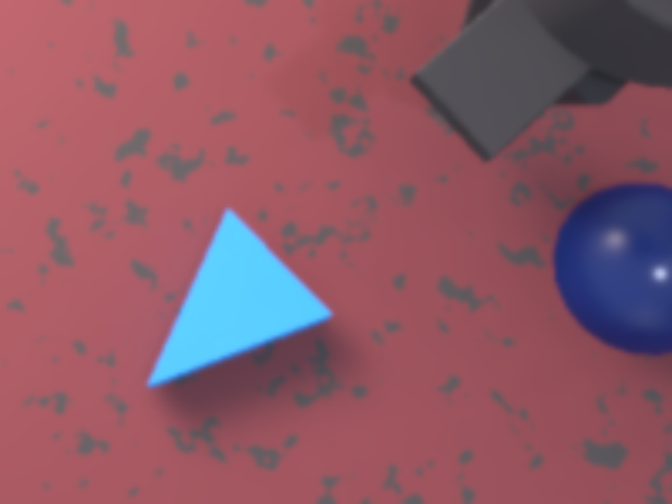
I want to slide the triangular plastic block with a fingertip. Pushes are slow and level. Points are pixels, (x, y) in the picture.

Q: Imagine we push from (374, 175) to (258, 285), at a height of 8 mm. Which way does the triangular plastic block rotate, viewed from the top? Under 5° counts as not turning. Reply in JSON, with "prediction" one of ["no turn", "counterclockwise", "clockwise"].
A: {"prediction": "no turn"}
